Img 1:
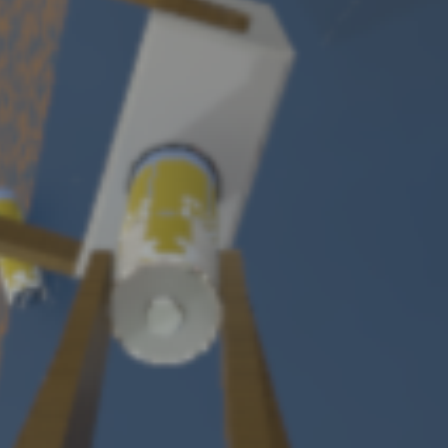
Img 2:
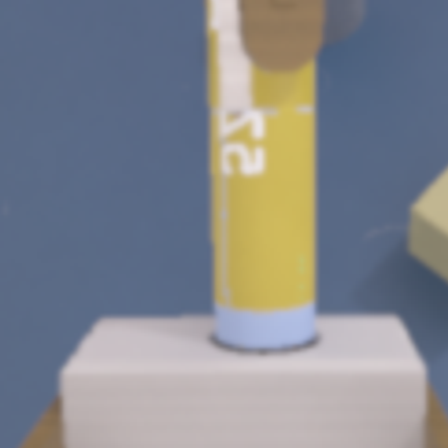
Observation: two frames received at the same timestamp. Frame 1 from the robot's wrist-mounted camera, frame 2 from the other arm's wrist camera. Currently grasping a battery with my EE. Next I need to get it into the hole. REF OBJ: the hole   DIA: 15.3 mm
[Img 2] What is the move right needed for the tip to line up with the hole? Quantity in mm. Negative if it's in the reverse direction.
0

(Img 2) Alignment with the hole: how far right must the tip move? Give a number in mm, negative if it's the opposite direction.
0
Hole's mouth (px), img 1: (173, 188)
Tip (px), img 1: (173, 188)
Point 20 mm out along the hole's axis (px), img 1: (170, 228)
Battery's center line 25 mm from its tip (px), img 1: (169, 240)
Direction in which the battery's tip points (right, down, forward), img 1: [0.06, -0.28, 0.96]
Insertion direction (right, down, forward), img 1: [0.06, -0.28, 0.96]
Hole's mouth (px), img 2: (265, 337)
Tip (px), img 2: (265, 336)
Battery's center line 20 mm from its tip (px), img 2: (263, 199)
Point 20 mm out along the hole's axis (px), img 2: (263, 200)
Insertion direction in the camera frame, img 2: [0.02, 0.97, 0.25]
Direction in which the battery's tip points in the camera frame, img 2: [0.02, 0.97, 0.25]
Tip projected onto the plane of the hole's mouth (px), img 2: (265, 337)
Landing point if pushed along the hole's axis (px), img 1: (173, 188)

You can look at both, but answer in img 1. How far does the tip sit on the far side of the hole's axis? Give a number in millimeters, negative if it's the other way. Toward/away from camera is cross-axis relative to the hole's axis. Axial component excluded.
0
